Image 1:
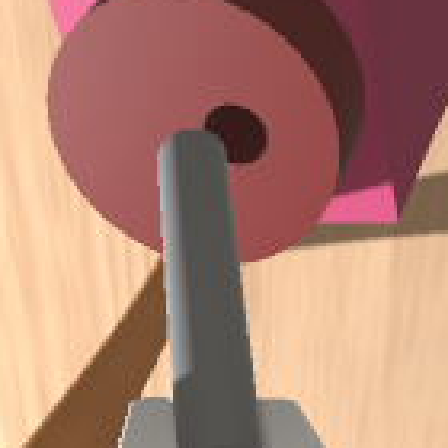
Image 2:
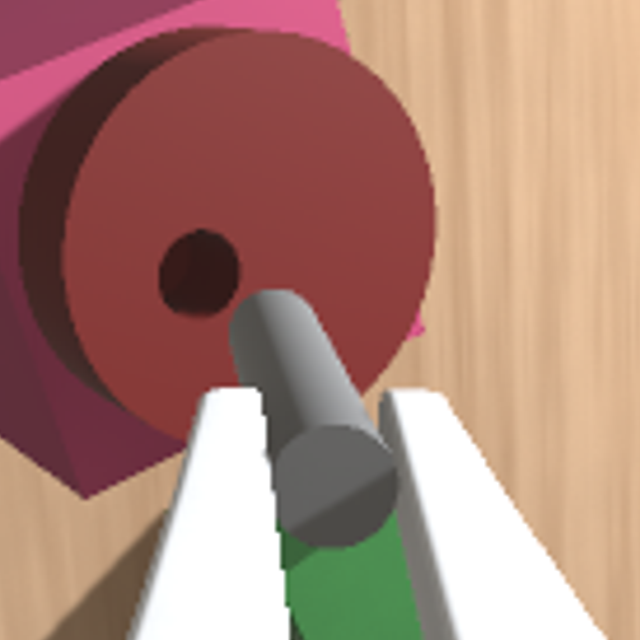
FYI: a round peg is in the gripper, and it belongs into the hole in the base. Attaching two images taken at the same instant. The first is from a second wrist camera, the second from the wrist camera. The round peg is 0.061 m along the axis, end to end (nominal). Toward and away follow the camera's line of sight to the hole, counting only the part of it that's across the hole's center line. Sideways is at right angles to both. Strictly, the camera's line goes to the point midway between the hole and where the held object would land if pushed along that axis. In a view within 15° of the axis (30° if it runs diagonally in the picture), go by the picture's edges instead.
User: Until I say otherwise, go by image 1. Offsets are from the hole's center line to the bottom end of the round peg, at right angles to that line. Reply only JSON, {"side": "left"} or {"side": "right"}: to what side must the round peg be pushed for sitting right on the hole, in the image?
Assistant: {"side": "right"}
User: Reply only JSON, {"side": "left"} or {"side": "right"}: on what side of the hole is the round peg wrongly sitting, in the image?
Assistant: {"side": "left"}
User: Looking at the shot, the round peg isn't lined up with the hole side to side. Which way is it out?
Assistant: Left
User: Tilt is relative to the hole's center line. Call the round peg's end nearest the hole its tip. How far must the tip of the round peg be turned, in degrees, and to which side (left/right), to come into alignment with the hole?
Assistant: 22 degrees, right
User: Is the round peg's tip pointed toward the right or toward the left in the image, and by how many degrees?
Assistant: Toward the left, 22°
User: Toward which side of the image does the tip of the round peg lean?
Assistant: Left
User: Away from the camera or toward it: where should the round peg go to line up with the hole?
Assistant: Away from it
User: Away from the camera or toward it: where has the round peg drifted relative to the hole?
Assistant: Toward it
